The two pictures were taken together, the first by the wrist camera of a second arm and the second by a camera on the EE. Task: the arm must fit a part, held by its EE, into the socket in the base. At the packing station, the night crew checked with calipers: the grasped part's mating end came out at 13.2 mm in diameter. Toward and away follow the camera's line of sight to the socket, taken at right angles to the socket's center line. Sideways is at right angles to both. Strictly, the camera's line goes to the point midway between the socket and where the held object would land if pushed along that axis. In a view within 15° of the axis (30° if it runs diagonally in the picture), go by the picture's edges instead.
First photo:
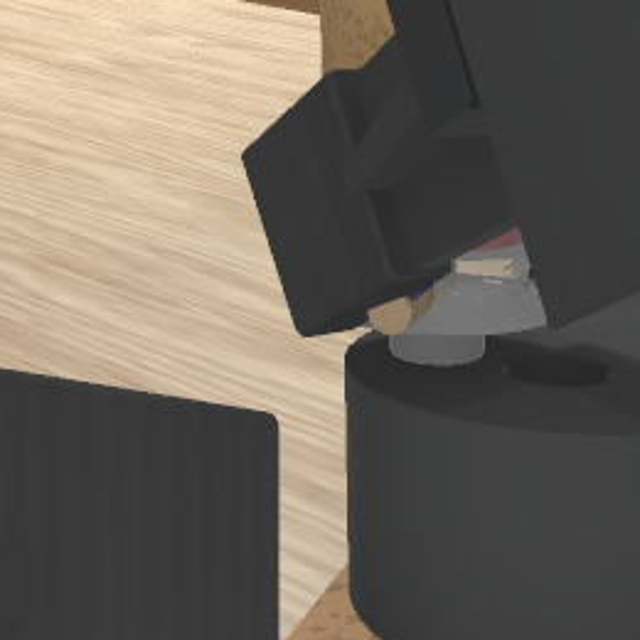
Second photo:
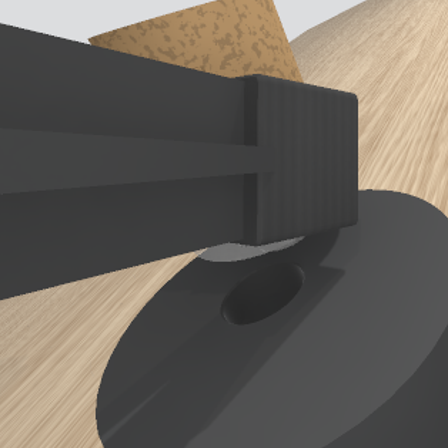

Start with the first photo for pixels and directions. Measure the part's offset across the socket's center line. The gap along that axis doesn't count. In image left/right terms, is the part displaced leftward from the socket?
Yes

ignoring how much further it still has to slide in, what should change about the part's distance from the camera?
make it closer

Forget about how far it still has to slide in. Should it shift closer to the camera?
Yes
